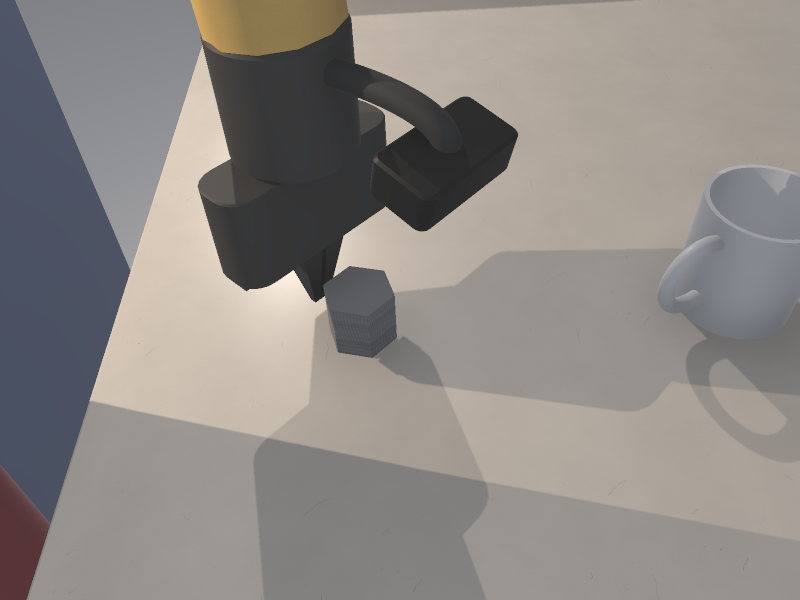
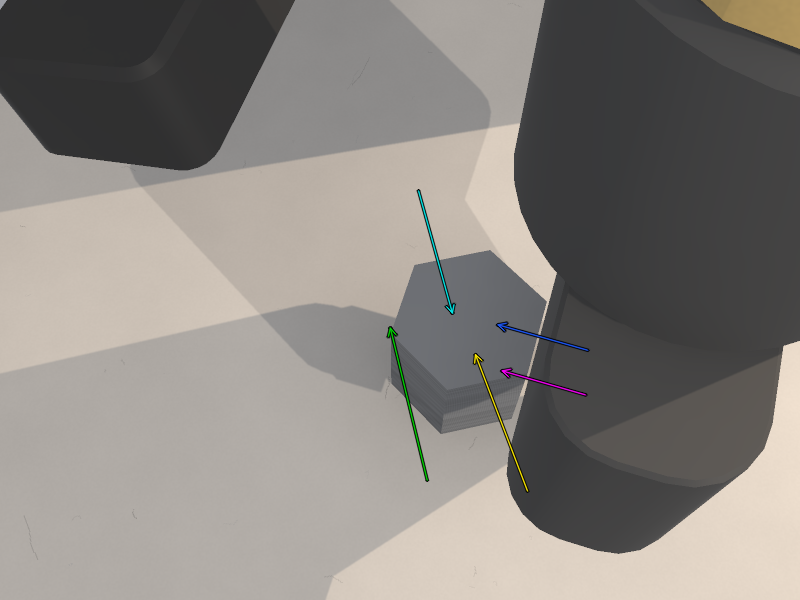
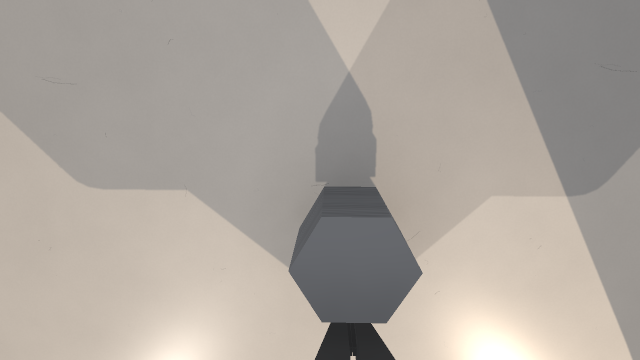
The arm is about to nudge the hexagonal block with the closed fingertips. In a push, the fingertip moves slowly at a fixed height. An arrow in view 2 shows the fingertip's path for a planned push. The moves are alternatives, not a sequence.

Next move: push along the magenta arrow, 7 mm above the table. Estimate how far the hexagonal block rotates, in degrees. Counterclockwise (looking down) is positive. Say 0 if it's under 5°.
0

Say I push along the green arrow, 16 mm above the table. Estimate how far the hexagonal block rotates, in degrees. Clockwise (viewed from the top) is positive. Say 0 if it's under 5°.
60
